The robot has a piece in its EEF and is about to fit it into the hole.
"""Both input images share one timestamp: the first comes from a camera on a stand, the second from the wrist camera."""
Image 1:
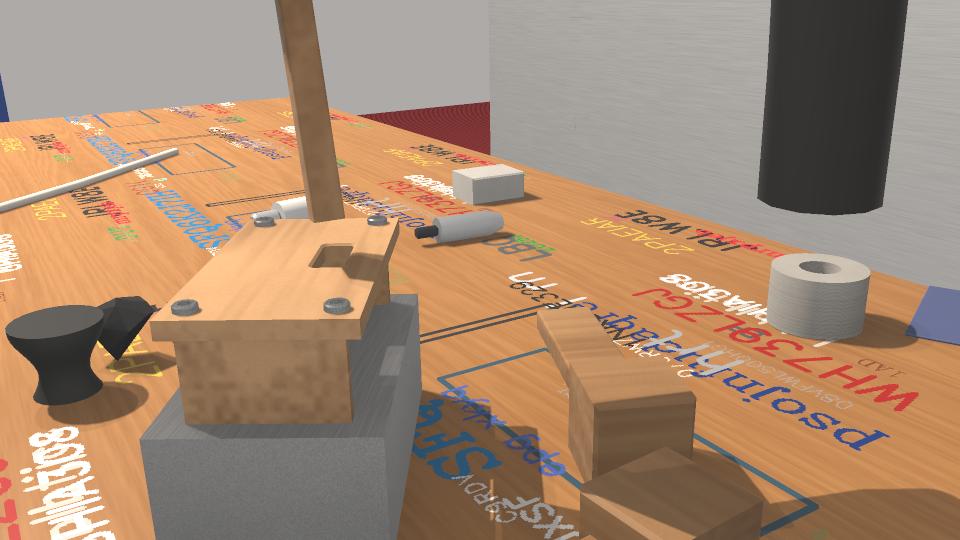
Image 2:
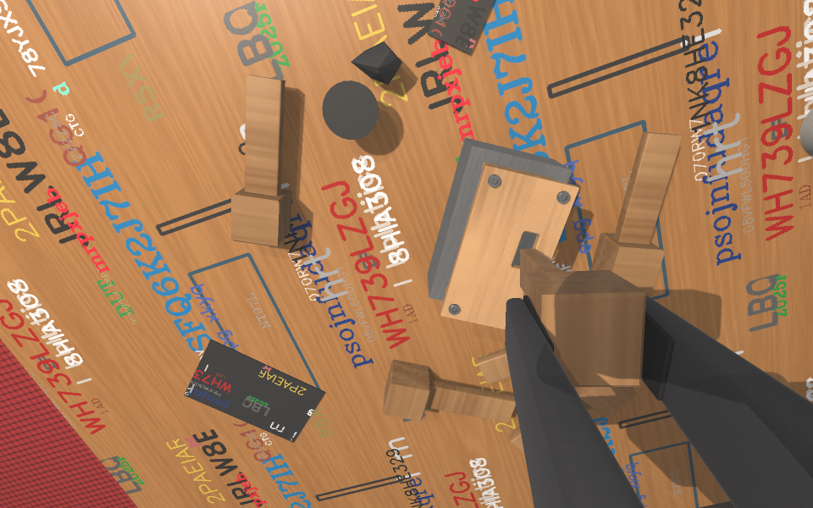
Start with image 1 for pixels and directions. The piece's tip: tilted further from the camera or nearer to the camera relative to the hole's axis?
nearer

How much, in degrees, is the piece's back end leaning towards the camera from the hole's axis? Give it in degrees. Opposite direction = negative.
-11

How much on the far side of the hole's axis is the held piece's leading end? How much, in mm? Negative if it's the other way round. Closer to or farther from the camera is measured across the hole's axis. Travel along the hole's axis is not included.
-4

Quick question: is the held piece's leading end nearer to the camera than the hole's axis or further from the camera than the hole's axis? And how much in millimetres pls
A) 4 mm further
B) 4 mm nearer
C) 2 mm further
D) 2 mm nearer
B

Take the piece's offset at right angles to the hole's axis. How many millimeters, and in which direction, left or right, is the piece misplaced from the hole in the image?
1 mm, left

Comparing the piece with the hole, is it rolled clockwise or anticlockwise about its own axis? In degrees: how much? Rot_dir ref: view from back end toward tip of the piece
17° anticlockwise

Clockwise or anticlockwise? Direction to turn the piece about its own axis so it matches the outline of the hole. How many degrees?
17° clockwise

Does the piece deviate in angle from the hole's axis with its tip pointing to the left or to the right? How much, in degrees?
4° right

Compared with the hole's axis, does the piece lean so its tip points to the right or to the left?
right

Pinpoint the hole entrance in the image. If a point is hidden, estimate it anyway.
[332, 254]

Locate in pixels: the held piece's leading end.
[326, 218]

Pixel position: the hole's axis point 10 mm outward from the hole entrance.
[329, 216]

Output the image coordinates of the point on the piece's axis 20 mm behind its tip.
[313, 135]

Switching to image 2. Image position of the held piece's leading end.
[528, 268]

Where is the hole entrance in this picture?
[525, 251]

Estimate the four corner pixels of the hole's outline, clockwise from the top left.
[524, 231], [540, 235], [527, 271], [511, 267]

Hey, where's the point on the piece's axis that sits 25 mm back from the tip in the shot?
[540, 282]

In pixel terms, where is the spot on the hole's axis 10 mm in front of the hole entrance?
[531, 260]

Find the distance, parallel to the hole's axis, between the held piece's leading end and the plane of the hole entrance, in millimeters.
10 mm

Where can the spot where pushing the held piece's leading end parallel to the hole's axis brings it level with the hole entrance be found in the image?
[522, 259]

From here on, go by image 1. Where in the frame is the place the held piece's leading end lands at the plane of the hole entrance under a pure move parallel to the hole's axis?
[329, 259]
